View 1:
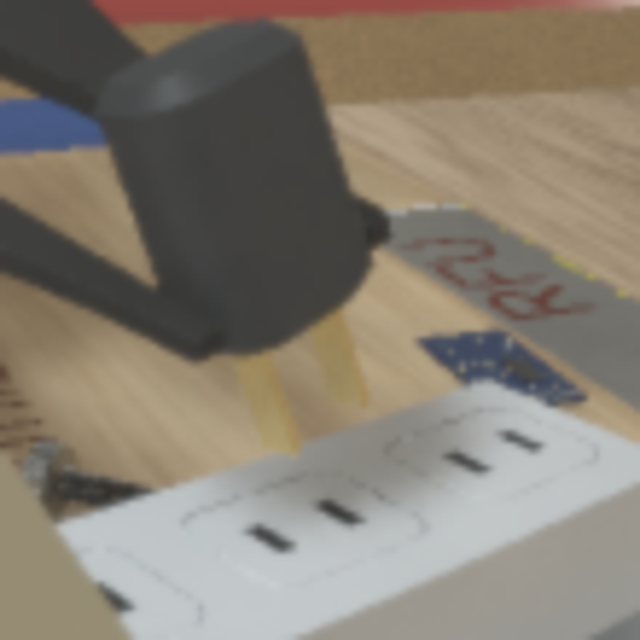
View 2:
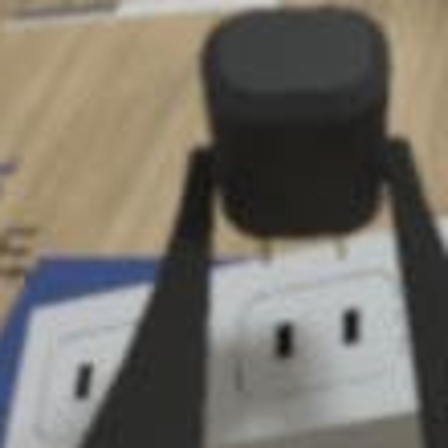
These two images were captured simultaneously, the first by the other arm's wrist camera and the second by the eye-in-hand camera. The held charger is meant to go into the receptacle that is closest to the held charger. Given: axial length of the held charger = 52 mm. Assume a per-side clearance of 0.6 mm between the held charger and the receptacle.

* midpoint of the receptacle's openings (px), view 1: [305, 525]
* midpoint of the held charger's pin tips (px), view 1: [318, 426]
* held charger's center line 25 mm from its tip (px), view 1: [261, 255]
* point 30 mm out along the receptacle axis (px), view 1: [318, 322]
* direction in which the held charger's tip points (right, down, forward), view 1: [0.35, 0.90, 0.26]
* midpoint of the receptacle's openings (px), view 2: [317, 333]
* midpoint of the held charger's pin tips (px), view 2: [304, 247]
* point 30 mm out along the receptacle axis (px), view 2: [261, 223]
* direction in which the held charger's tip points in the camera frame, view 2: [0.04, 0.58, 0.82]
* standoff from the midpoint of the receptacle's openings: 18 mm
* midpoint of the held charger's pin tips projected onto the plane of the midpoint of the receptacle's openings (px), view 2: [334, 310]
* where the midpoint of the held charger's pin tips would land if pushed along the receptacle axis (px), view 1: [309, 545]

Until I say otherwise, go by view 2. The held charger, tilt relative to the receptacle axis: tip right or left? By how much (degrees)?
11 degrees left

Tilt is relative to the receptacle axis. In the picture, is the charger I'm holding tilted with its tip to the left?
Yes

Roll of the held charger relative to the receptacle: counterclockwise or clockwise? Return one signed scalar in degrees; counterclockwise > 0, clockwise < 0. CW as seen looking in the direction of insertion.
0

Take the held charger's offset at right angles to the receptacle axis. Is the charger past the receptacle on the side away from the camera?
Yes

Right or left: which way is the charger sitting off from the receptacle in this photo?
right

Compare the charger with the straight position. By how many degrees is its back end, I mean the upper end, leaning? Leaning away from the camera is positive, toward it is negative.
-17°

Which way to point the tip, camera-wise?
Toward the camera.

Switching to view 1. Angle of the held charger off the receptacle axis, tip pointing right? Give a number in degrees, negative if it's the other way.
20

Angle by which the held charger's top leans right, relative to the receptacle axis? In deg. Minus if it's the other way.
-20
